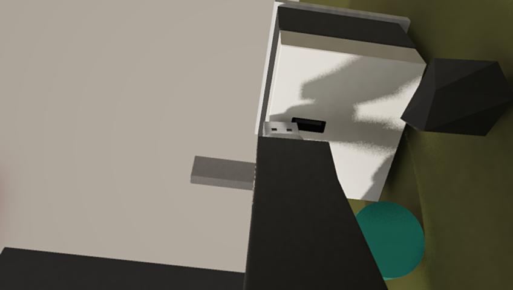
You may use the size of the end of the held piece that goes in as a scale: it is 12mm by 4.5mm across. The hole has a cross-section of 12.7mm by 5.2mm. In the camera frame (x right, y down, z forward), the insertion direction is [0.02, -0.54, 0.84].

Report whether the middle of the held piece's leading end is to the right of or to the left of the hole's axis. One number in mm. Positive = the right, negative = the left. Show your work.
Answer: Tip at x=279, y=127, hole at x=308, y=125
Gap along the axis ≈ 3.1 mm
Pushed straight in, it lands at x=279, y=122
Its miss has a component of 28.1 px to the left
Scale that way ≈ 2.74 px/mm
Offset = 28.1 / 2.74 = 10.3 mm
=> -10.3
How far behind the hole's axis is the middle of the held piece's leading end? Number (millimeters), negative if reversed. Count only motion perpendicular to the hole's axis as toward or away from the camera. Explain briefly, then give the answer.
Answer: Tip at x=279, y=127, hole at x=308, y=125
Gap along the axis ≈ 3.1 mm
Pushed straight in, it lands at x=279, y=122
Its miss has a component of 5.1 px toward the viewer
Scale that way ≈ 2.37 px/mm
Offset = 5.1 / 2.37 = 2.2 mm
=> -2.2
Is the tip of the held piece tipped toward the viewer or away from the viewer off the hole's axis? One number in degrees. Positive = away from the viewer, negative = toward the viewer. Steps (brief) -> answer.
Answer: If it were straight, the held piece would be seen about 30° from end-on
It's seen about 31° from end-on
Its back end leans 31 - 30 = 1° away from the viewer, so its tip points toward the viewer
=> -1
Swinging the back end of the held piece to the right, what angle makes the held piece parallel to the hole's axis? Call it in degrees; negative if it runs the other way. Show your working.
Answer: Tip at x=279, y=127
10 mm back along its center line: x=282, y=141
If it were straight, that would be at x=280, y=141
The difference has a component of 1.8 px to the right
At about 2.92 px/mm, that's 1.8 / 2.92 = 0.6 mm
Its back end leans asin(0.6 / 10) = 3° that way, so its tip points to the left
=> -3
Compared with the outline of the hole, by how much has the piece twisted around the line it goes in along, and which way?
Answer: Anticlockwise, 3°.
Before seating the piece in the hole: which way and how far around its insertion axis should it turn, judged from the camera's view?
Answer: clockwise 3°
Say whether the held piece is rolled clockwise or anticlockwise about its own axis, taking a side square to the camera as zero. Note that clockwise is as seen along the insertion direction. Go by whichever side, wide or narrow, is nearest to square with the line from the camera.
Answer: clockwise
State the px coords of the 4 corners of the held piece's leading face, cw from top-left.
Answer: x=263, y=120, x=296, y=122, x=295, y=133, x=262, y=131
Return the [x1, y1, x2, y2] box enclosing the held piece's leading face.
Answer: [262, 120, 296, 133]
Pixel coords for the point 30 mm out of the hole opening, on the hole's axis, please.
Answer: x=314, y=172
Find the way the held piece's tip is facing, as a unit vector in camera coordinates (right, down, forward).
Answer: [-0.05, -0.55, 0.84]
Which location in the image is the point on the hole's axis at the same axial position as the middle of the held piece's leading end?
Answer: x=308, y=129
